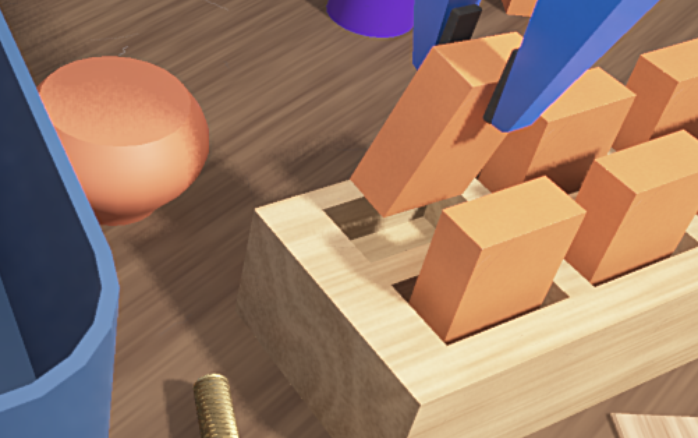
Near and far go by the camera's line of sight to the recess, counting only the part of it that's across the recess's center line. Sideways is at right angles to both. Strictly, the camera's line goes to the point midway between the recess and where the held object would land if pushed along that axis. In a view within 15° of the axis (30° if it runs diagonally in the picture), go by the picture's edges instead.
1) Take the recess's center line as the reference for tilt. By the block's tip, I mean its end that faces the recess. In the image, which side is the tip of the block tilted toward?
Left

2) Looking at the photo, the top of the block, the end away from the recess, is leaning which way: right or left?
right

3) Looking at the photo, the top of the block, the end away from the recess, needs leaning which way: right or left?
left

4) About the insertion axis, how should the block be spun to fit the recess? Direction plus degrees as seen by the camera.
CW 6°

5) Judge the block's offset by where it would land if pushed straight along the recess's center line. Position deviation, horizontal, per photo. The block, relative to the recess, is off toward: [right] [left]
Left

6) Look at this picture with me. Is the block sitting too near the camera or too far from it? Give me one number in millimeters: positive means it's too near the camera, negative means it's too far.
-1.4 mm

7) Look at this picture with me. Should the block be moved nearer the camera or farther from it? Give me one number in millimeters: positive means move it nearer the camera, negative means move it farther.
+1.4 mm

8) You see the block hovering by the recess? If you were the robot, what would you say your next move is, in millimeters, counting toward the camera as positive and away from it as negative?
+1.4 mm
